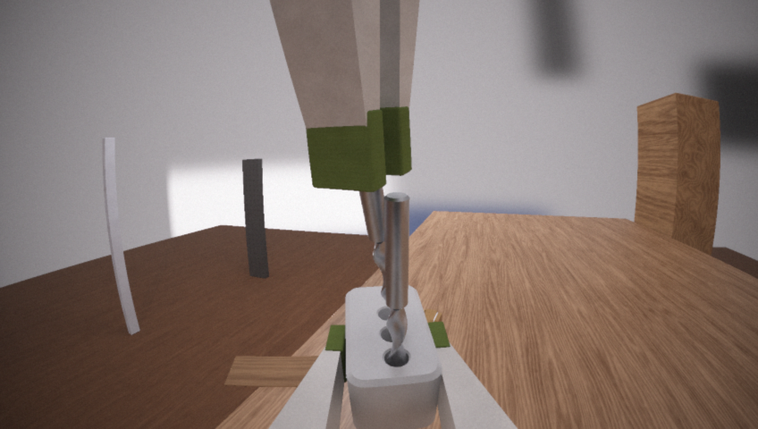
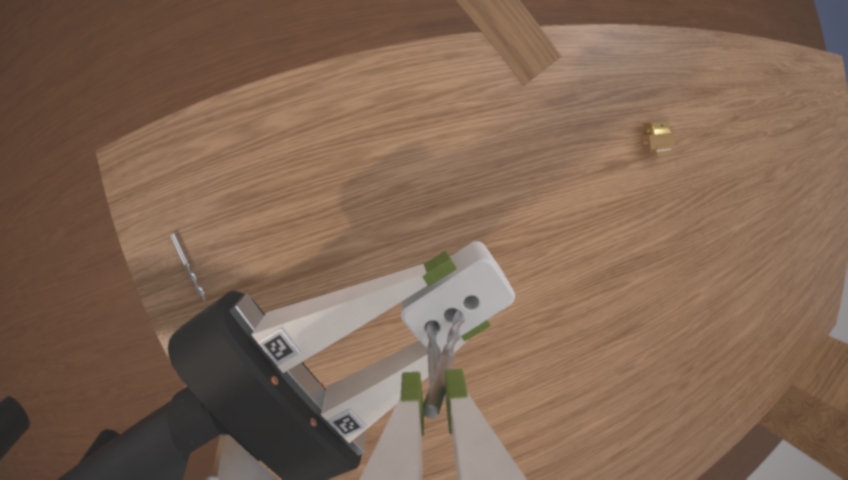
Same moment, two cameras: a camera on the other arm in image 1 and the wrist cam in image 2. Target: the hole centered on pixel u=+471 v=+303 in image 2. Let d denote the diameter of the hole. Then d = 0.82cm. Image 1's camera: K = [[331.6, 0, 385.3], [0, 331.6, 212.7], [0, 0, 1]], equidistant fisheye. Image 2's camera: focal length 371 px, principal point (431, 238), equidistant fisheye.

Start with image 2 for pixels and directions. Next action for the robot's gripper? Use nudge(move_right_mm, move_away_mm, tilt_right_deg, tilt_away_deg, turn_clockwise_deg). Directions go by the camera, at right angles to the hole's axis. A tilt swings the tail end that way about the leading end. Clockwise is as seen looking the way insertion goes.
nudge(6.7, -4.6, 14, 4, 0)
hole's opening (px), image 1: (388, 313)
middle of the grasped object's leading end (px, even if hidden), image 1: (396, 323)
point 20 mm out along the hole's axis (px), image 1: (387, 268)
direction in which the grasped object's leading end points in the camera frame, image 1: [0.14, 0.83, 0.54]
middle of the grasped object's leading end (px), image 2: (460, 315)
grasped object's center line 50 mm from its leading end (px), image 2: (442, 374)
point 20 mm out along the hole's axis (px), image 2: (477, 322)
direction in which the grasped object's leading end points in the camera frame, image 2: [0.21, -0.28, 0.94]
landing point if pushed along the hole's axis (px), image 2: (460, 314)
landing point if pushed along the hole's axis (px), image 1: (396, 325)
